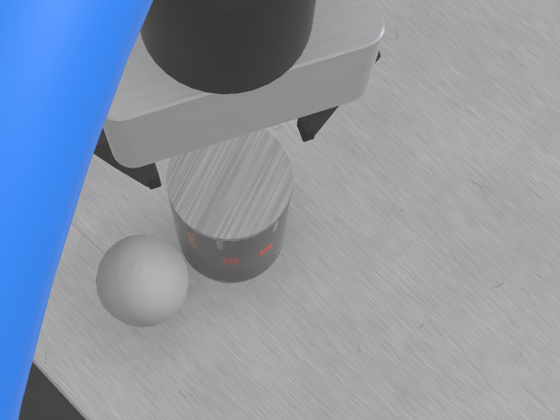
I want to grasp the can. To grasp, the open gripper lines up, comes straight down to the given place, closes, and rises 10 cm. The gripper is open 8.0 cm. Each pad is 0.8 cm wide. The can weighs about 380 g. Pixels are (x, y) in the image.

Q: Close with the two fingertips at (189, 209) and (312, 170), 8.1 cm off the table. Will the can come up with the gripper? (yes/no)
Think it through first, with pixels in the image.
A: Way in: a finger hits the can at (182, 186).
Answer: no
